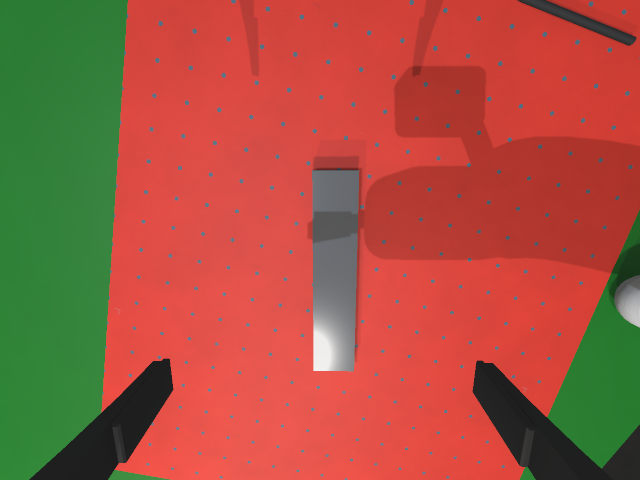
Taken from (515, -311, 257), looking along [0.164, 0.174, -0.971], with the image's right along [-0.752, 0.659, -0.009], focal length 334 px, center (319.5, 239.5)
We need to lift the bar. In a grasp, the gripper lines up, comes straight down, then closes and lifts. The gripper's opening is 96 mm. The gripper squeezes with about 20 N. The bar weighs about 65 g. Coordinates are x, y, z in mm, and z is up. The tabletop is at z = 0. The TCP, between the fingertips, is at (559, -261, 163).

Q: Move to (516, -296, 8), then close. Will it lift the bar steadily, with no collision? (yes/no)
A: yes

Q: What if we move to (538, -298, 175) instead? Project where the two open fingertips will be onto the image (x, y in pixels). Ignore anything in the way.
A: (101, 258) and (478, 260)
